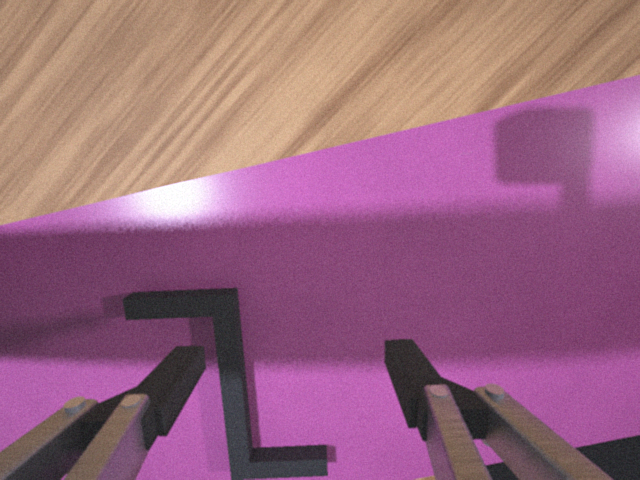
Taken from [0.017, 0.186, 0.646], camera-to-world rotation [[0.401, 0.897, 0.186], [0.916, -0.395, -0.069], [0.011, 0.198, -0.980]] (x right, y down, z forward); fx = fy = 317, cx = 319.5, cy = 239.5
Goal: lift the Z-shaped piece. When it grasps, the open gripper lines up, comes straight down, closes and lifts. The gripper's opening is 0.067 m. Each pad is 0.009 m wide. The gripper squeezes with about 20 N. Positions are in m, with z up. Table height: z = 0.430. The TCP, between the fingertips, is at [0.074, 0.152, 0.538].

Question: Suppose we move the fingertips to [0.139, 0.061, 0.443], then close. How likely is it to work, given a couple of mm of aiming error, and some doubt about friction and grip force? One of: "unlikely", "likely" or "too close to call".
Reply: too close to call

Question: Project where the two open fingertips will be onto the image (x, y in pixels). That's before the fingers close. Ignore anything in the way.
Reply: [180, 404] and [272, 401]

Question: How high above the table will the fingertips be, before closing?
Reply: 0.013 m
